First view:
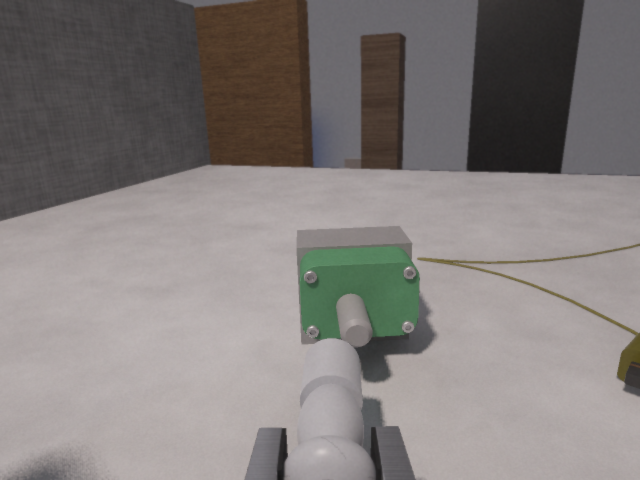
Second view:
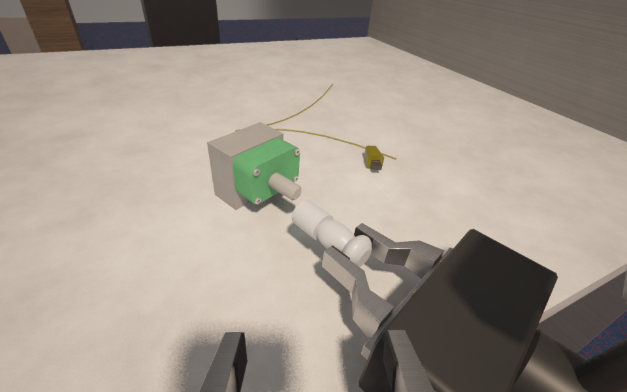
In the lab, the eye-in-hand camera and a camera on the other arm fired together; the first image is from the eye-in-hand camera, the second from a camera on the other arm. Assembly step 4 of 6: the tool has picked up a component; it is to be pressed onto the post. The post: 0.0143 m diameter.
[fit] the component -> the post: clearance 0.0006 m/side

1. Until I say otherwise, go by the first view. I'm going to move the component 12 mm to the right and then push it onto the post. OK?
Not yet. Tilt the component's tail end 4° to the right, pivoting on its leading end. Then make that move, and guide it straight on.
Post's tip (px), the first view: x=357, y=335
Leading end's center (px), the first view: x=332, y=362
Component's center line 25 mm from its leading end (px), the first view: x=331, y=403
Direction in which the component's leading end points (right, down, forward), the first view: [0.04, -0.32, 0.95]
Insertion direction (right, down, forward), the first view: [-0.04, -0.31, 0.95]
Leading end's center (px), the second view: x=301, y=211
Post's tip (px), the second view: x=297, y=193
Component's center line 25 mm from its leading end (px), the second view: x=324, y=228
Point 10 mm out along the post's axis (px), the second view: x=306, y=199
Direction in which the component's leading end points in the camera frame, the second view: [-0.69, -0.48, 0.54]
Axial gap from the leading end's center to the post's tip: 16 mm
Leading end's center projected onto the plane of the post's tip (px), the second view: x=287, y=202
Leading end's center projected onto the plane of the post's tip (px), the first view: x=329, y=341
